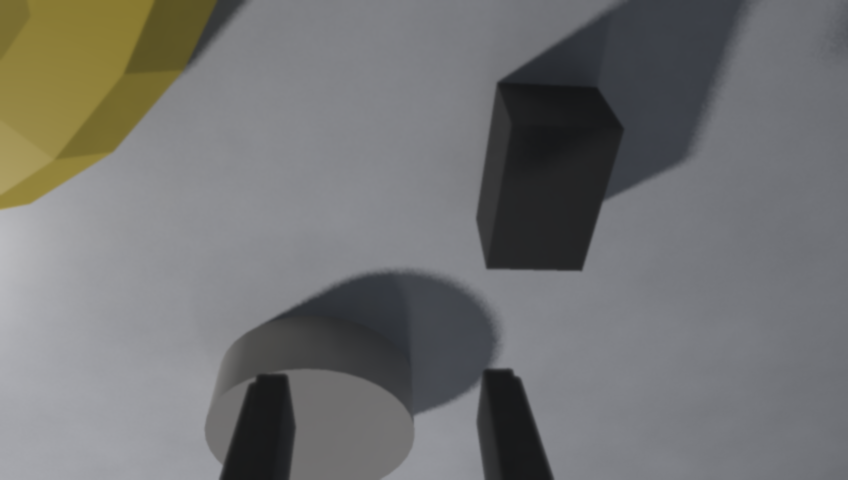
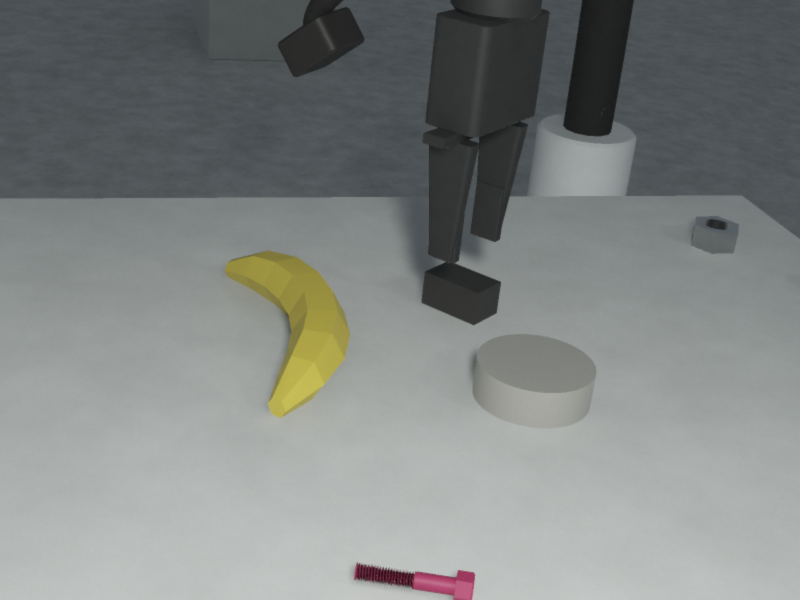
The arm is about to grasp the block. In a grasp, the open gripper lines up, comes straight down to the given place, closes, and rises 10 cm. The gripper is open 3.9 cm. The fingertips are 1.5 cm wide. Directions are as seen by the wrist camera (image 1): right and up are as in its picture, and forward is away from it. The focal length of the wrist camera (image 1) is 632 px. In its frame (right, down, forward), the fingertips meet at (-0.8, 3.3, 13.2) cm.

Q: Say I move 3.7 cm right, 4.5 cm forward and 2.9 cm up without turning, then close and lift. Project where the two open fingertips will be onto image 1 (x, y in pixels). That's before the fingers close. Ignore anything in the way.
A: (457, 254) and (594, 252)

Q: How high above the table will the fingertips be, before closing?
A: 1.1 cm

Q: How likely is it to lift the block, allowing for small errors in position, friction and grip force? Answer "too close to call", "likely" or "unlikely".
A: likely
